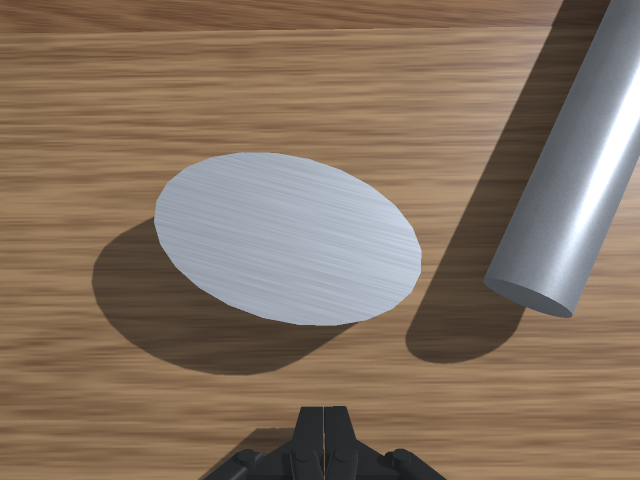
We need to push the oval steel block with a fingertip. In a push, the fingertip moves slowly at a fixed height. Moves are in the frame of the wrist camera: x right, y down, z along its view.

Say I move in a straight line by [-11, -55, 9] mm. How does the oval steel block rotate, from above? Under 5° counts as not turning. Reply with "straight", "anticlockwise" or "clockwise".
straight

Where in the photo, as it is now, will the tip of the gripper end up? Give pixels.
[292, 267]

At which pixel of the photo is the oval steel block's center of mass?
[289, 241]
